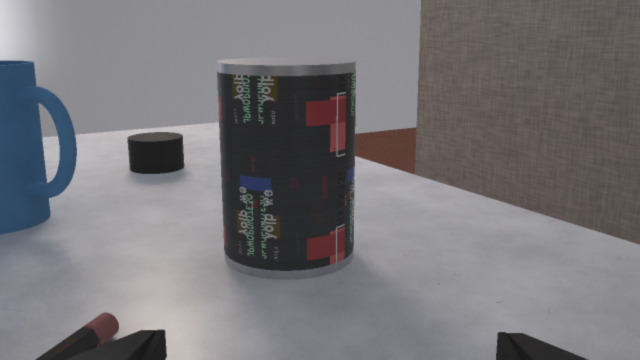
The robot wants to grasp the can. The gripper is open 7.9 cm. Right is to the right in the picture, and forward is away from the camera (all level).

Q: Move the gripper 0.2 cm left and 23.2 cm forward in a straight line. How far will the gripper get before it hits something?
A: About 17.5 cm
